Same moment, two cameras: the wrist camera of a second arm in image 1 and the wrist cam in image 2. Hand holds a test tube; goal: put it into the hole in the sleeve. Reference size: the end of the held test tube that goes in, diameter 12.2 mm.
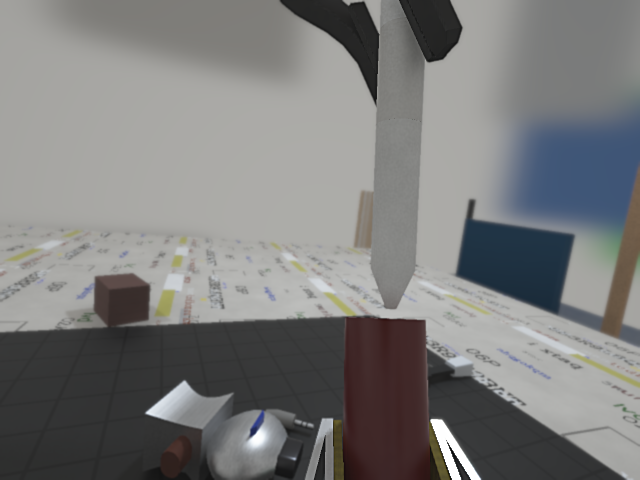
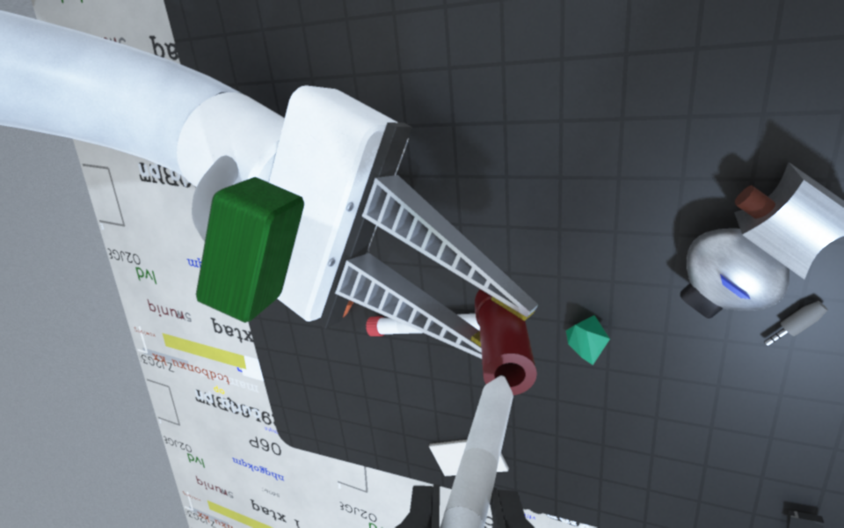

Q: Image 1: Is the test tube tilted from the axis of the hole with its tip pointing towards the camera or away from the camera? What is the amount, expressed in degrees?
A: Away, 14.1°
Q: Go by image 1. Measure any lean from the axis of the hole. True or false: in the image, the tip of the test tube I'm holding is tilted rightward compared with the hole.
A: False
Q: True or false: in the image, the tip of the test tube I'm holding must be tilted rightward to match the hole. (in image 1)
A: True
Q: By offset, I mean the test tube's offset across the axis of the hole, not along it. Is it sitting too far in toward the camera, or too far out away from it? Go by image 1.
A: Too far in toward the camera
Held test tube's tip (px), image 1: [390, 308]
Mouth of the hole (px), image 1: [384, 318]
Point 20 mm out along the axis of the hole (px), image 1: [384, 249]
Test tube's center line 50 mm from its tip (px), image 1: [398, 125]
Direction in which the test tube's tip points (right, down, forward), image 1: [-0.03, 1.00, 0.04]
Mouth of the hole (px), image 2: [509, 375]
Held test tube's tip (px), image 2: [501, 379]
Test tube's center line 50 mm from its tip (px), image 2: [479, 462]
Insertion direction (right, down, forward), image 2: [0.05, -0.46, 0.88]
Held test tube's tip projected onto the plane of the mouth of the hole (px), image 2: [501, 374]
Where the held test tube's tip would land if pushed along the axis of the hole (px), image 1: [391, 318]
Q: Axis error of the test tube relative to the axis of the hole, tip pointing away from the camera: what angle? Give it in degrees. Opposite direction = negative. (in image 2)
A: +7.1
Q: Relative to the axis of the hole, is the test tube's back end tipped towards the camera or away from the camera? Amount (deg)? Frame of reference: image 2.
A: Towards, 7.1°
